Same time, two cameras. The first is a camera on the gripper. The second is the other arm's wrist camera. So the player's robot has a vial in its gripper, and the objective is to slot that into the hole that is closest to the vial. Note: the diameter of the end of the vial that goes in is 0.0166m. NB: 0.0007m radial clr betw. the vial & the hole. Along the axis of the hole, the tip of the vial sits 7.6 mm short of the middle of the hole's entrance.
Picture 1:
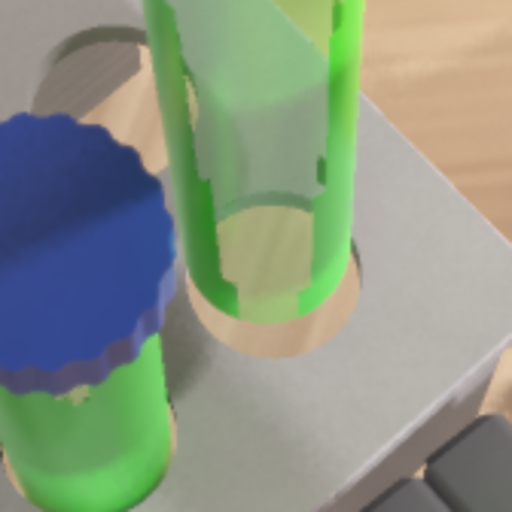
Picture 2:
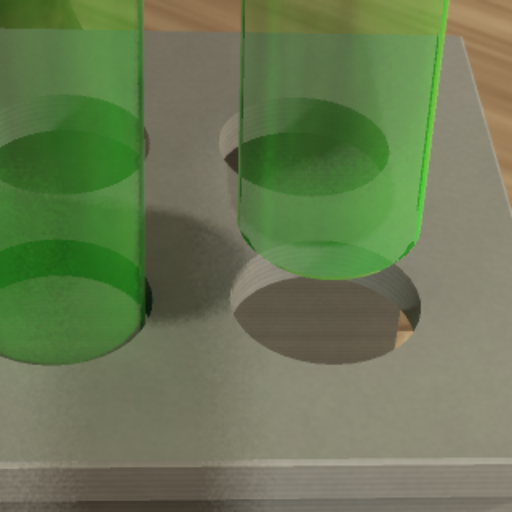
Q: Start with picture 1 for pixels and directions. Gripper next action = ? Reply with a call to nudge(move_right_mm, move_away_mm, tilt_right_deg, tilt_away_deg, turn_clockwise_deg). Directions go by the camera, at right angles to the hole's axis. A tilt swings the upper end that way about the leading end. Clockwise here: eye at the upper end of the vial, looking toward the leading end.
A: nudge(0.8, -0.5, 1, 0, 0)
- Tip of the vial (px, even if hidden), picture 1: (266, 246)
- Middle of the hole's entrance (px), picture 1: (273, 273)
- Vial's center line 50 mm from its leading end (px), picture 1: (256, 60)
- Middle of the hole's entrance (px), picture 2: (325, 299)
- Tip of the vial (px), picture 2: (328, 228)
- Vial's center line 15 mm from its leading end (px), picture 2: (338, 82)
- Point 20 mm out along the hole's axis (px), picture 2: (344, 117)
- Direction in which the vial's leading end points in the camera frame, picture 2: [-0.03, 0.70, 0.71]
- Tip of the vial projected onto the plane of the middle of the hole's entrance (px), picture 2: (321, 293)
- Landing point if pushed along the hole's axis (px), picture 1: (265, 269)
